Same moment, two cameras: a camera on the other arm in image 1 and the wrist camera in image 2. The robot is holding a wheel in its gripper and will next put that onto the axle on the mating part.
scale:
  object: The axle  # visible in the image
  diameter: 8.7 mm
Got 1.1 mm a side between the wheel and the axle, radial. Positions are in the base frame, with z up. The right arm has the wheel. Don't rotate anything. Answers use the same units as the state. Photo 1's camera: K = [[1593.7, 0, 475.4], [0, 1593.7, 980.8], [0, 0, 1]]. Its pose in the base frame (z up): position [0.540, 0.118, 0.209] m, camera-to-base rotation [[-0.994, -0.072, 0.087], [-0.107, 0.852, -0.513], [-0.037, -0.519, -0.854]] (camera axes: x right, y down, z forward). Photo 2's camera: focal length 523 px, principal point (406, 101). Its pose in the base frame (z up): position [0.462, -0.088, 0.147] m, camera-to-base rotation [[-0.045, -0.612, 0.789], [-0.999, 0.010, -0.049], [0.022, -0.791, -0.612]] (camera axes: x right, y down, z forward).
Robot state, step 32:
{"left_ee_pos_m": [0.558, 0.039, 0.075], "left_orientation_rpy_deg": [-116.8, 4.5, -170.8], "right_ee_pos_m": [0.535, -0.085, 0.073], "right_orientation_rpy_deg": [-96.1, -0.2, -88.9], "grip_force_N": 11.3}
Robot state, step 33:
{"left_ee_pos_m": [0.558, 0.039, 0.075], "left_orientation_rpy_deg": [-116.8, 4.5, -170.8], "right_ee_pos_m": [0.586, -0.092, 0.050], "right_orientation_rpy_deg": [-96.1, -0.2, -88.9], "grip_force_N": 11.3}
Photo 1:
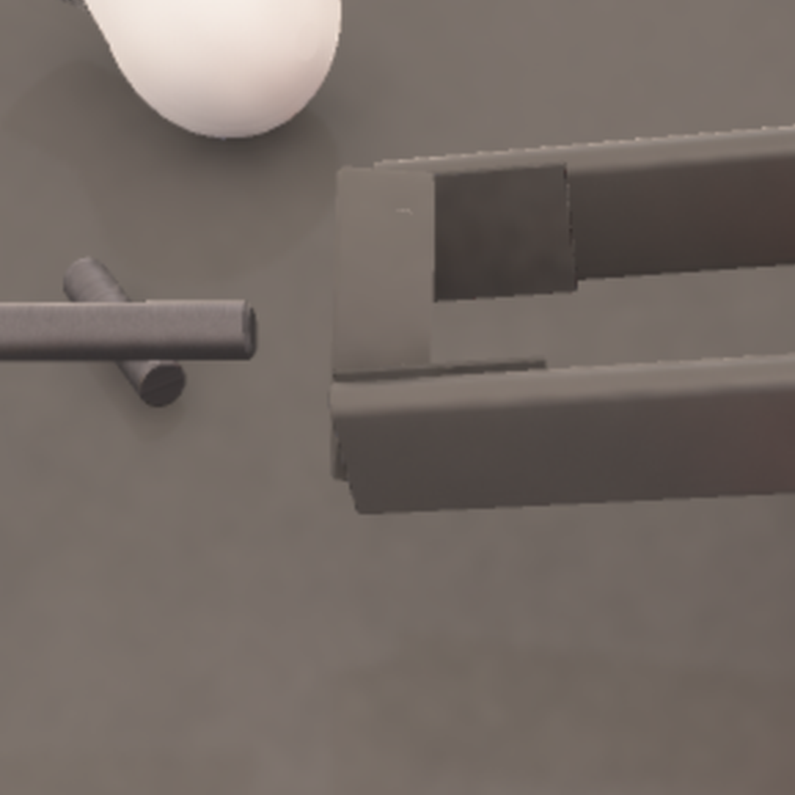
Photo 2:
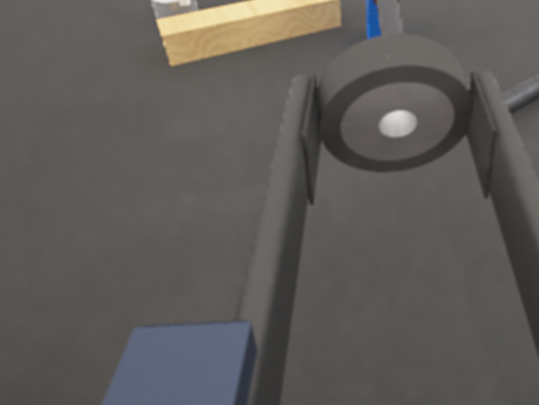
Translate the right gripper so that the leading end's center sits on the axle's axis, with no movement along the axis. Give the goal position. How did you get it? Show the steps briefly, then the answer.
Now at [0.586, -0.092, 0.050]
Move by [0.000, -0.005, -0.004]
x: 0.586 + 0.000 = 0.586
y: -0.092 - 0.005 = -0.097
z: 0.050 - 0.004 = 0.046
=> [0.586, -0.097, 0.046]
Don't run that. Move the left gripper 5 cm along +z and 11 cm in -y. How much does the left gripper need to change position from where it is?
[0.000, -0.110, 0.050]
